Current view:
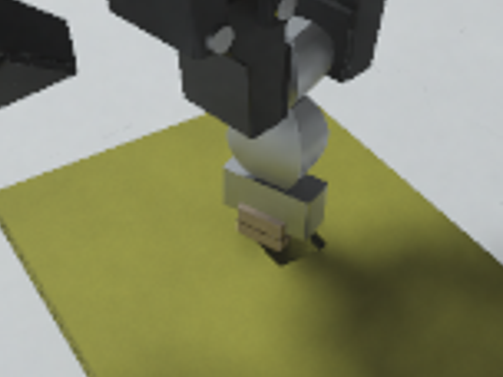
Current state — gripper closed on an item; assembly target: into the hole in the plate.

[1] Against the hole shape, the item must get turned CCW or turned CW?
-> CW
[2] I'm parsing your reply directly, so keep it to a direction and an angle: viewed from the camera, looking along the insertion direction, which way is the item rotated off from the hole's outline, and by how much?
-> counterclockwise 24.9°
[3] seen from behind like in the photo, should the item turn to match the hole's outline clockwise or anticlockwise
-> clockwise
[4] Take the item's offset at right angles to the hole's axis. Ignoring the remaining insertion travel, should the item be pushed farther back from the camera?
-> No.
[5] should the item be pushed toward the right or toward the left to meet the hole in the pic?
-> toward the right
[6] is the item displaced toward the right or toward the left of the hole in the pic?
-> toward the left
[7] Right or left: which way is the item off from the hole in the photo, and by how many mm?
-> Left, 3.9 mm
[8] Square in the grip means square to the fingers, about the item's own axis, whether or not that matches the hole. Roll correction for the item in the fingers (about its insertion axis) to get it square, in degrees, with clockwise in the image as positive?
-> 11.5°
